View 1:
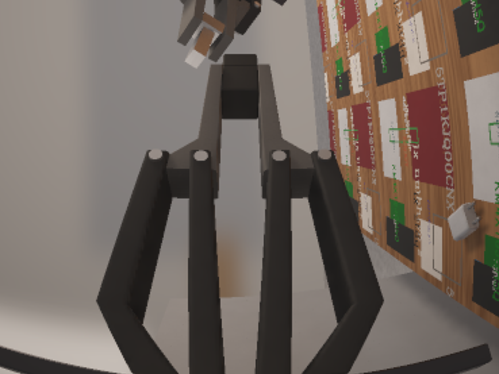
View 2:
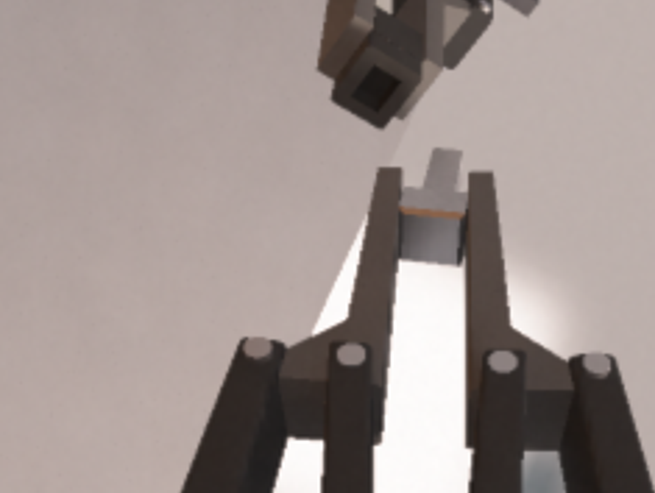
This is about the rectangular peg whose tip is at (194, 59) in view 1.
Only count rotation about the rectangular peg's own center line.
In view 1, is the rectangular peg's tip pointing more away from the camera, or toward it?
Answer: toward
